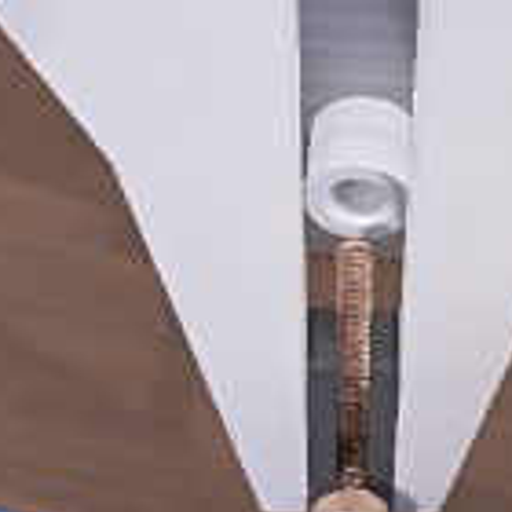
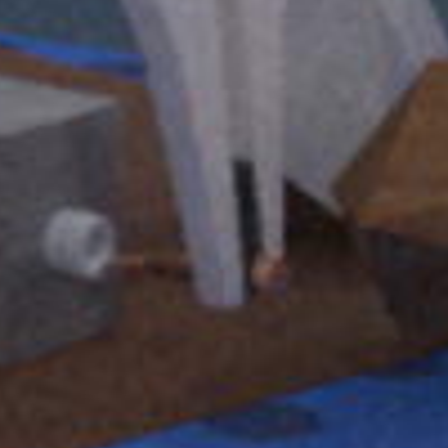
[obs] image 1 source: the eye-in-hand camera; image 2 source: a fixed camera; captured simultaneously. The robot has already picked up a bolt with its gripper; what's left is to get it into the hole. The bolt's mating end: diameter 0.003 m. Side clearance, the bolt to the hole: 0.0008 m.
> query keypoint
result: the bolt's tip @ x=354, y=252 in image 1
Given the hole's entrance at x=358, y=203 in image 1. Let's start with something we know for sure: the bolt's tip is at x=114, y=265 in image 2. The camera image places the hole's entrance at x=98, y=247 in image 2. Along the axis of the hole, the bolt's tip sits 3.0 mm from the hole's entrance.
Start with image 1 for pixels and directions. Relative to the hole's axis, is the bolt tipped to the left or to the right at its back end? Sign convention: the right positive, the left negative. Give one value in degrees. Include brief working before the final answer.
Tip at x=354, y=252
20 mm back along its center line: x=351, y=466
If it were straight, that would be at x=331, y=483
The difference has a component of 17.6 px to the right
At about 13.13 px/mm, that's 17.6 / 13.13 = 1.3 mm
Its back end leans asin(1.3 / 20) = 4° that way, so its tip points to the left
So: +4
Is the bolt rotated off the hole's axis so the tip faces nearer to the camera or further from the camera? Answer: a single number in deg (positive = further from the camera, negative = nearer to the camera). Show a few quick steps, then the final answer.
Tip at x=354, y=252
20 mm back along its center line: x=351, y=466
If it were straight, that would be at x=331, y=483
The difference has a component of 16.2 px nearer to the camera
At about 6.17 px/mm, that's 16.2 / 6.17 = 2.6 mm
Its back end leans asin(2.6 / 20) = 7° that way, so its tip points further from the camera
So: +7
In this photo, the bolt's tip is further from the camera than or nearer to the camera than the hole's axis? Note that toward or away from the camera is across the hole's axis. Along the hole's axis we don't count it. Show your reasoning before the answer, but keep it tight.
Image 1: tip at x=354, y=252, hole at x=358, y=203
Image 2: tip at x=114, y=265, hole at x=98, y=247
Let g be the gap along the axis, d the offset away from image 1's camera, and s the offset to the right in image 1
s ≈ 0.0 mm
In image 1 it looks 3.5 mm out along the axis: 0.81 g + 0.59 d = 3.5
In image 2 it looks 1.8 mm across the axis (down is positive): 0.96 d - 0.28 s = 1.8
Solving: g = 3.0 mm, d = 1.9 mm
So: Further
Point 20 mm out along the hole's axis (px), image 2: x=216, y=274
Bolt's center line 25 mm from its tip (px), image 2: x=271, y=273
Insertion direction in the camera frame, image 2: [-0.71, -0.06, 0.70]
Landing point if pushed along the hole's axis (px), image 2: x=97, y=261
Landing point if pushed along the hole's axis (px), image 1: x=357, y=219
